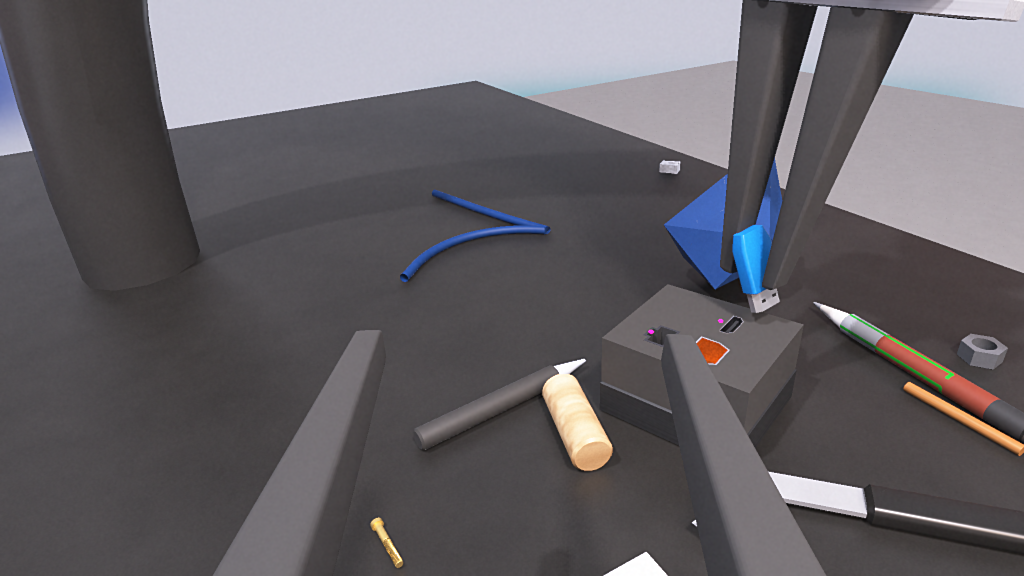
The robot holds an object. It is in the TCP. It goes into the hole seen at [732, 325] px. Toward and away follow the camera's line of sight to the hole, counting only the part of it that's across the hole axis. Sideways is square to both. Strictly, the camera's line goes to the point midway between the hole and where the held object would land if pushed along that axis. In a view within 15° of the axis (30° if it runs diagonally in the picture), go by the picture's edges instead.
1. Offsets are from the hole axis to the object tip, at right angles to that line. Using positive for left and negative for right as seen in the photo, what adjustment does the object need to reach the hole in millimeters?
+12.7 mm

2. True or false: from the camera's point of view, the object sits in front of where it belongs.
False

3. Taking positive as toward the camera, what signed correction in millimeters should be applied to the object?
+6.0 mm

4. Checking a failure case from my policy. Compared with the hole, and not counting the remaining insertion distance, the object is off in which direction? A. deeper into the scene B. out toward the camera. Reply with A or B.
A

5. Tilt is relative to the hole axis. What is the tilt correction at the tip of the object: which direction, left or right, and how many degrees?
Left, 20°

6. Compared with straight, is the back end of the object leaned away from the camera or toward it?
Away from the camera

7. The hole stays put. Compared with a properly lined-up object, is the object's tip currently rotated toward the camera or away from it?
The tip is rotated 7° toward the camera.

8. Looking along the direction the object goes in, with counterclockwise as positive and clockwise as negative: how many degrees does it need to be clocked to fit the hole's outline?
20°
